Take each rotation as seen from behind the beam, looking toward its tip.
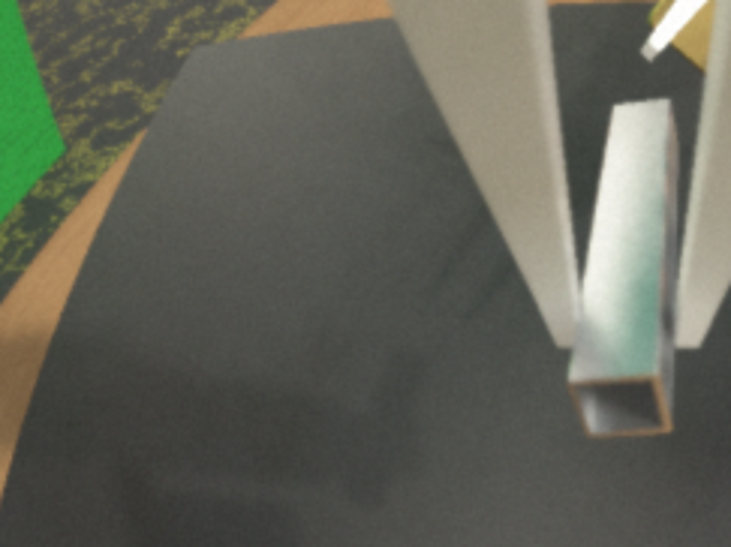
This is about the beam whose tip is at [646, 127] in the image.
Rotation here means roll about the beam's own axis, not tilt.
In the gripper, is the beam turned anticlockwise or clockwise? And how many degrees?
11° anticlockwise
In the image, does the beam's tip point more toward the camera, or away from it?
away
